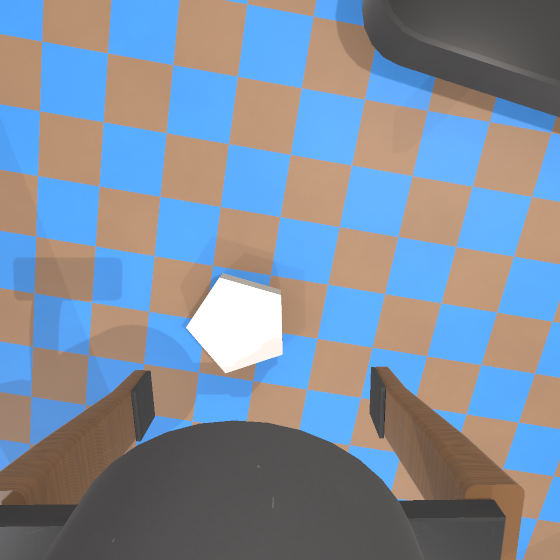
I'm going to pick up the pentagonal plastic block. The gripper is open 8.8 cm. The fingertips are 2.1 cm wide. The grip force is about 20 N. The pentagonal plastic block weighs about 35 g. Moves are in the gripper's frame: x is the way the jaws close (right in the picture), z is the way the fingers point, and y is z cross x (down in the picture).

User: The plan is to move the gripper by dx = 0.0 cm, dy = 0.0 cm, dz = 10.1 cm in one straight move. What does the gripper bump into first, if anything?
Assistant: The pentagonal plastic block

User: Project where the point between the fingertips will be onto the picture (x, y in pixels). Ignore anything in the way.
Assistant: [269, 315]

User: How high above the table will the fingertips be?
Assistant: 0.8 cm
